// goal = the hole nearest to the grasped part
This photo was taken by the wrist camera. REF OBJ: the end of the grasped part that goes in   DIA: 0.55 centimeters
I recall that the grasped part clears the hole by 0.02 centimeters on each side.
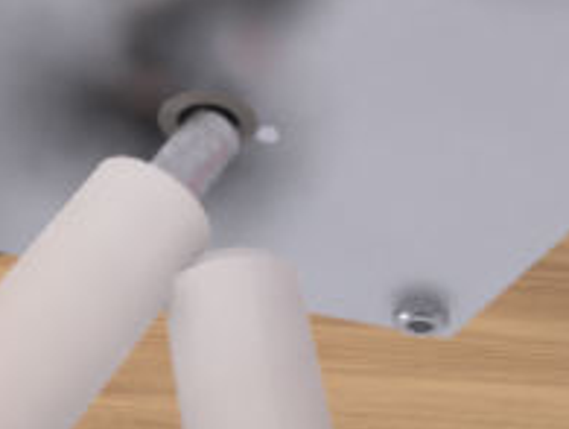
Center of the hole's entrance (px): (207, 121)
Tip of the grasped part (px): (218, 127)
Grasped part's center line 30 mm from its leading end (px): (24, 366)
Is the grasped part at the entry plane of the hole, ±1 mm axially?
Yes
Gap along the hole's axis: 1.0 mm
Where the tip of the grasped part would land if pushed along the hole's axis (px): (219, 118)
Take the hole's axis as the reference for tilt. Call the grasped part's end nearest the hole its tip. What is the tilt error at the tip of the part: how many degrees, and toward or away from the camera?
3° away from the camera
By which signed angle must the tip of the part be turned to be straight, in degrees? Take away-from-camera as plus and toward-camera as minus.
-3°
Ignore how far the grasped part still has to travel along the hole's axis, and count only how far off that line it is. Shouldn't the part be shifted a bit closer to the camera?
No
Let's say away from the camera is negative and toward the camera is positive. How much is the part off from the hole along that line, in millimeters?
+0.7 mm
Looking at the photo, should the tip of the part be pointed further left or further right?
It should be pointed further left.
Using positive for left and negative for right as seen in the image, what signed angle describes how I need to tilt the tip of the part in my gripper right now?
25°
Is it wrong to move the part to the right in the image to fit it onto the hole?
Yes
